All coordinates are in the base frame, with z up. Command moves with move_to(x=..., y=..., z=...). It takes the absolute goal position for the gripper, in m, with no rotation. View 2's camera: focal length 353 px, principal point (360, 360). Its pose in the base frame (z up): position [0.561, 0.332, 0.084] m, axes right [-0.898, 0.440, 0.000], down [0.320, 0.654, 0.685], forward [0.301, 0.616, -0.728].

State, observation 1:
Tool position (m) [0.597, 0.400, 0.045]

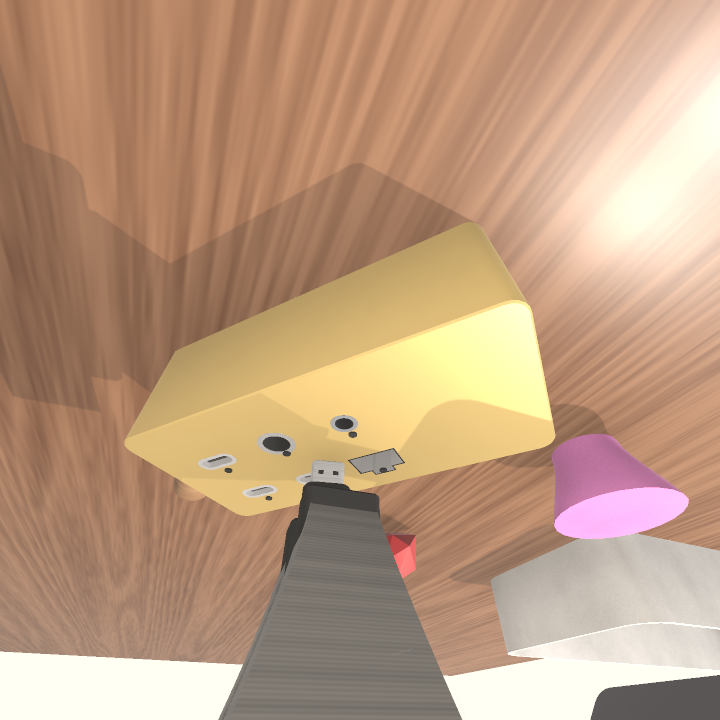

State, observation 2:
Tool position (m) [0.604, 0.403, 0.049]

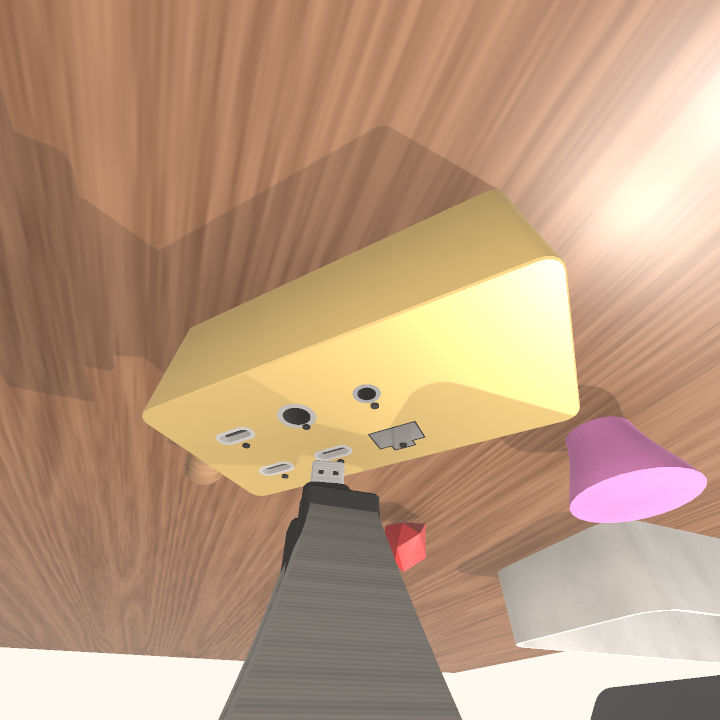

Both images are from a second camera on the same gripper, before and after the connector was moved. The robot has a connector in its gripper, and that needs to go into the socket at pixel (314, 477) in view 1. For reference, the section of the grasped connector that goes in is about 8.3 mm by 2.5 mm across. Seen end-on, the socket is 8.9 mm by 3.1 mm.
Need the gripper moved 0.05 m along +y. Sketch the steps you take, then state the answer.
Now at [0.604, 0.403, 0.049]
Move by [0.000, 0.050, 0.000]
x: 0.604 + 0.000 = 0.604
y: 0.403 + 0.050 = 0.453
z: 0.049 + 0.000 = 0.049
Answer: move_to(x=0.604, y=0.453, z=0.049)
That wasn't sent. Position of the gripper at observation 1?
[0.597, 0.400, 0.045]
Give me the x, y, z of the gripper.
[0.604, 0.403, 0.049]
